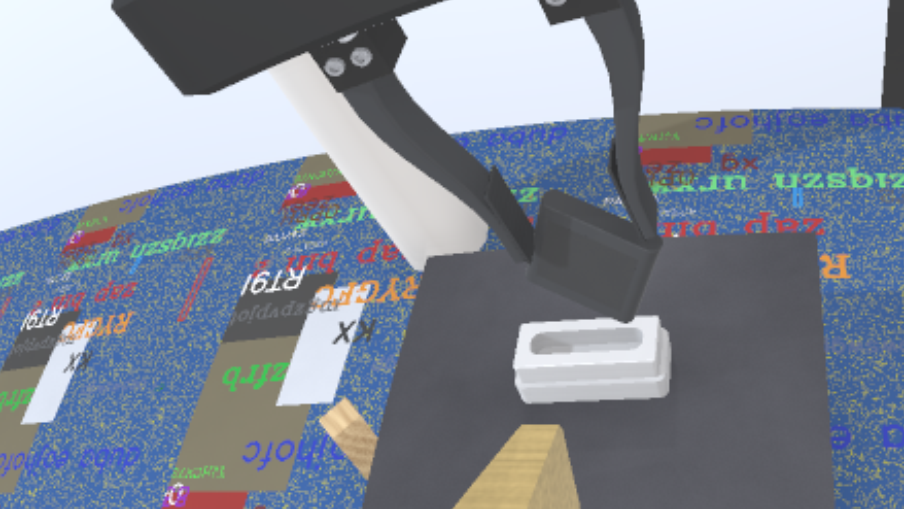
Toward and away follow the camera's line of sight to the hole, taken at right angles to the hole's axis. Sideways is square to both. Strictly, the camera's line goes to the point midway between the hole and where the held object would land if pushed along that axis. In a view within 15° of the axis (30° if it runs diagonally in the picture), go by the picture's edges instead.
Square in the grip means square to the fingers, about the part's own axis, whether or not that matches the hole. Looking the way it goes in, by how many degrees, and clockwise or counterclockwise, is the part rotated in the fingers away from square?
It's rotated 17° clockwise away from square.

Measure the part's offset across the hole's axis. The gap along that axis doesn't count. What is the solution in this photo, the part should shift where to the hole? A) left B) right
A

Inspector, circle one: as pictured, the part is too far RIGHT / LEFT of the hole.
Right

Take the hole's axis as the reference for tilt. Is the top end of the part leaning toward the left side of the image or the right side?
Right side

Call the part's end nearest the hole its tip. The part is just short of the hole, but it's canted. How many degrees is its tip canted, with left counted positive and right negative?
+21°

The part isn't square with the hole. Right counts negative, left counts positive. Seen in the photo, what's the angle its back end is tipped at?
-21°

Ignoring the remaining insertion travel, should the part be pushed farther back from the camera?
No.

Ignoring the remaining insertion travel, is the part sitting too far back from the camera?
Yes.

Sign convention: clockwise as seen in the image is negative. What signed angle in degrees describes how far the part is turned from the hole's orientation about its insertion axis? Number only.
-17
